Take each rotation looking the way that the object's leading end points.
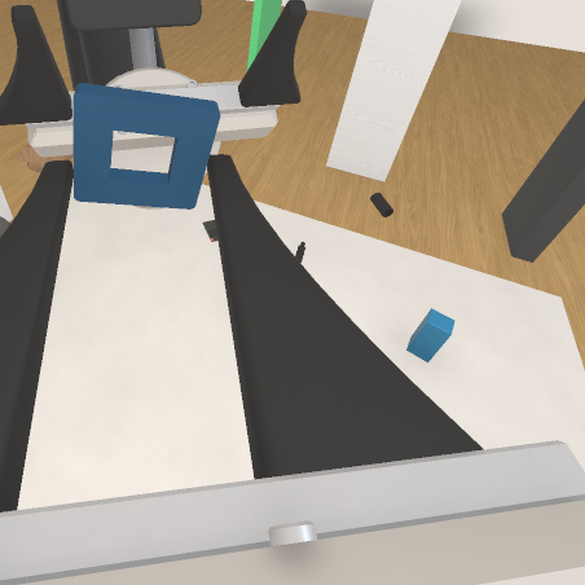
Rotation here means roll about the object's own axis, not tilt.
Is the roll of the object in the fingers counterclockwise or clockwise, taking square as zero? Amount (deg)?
Clockwise, 10°
